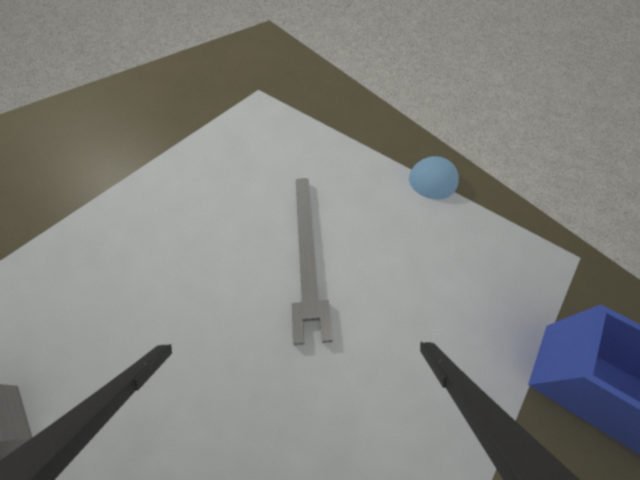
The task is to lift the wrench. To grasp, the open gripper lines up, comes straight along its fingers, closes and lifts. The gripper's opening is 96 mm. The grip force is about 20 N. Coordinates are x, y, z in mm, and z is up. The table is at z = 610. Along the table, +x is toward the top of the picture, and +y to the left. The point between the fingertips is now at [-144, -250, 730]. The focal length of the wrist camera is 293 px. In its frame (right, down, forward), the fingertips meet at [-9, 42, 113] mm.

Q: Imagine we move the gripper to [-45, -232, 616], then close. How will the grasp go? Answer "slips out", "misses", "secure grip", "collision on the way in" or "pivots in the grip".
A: secure grip

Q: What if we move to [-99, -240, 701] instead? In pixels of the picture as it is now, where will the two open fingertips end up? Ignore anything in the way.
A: [198, 272] and [371, 271]

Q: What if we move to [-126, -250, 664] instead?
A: [227, 338] and [383, 337]

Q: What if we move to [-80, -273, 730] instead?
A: [249, 213] and [442, 211]

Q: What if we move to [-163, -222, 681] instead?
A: [147, 407] and [340, 406]

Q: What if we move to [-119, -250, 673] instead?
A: [225, 322] and [385, 321]

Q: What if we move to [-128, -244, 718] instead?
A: [179, 317] and [392, 315]

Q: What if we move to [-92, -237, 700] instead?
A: [195, 262] and [364, 261]

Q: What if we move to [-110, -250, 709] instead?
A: [207, 287] and [396, 285]
